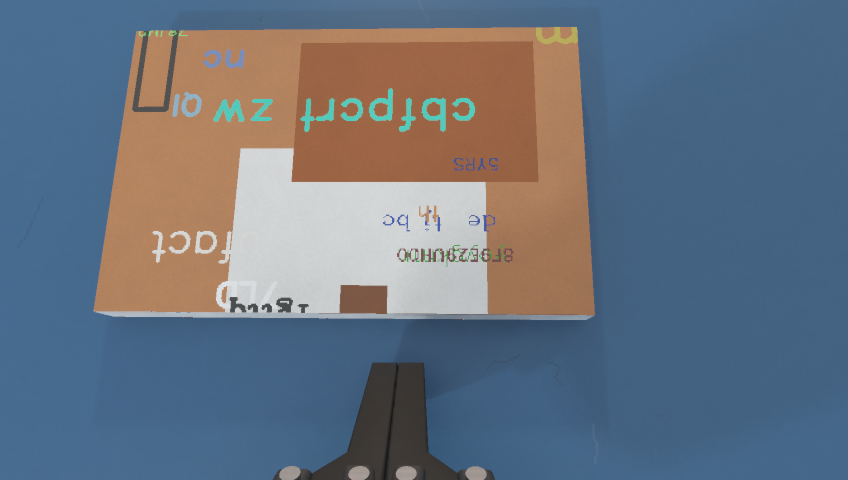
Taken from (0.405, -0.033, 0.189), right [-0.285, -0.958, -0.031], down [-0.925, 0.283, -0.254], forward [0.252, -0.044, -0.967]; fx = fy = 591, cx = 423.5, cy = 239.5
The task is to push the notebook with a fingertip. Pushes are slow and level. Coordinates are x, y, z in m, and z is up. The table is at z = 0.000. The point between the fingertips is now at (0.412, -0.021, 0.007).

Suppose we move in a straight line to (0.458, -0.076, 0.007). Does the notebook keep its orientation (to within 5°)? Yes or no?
No
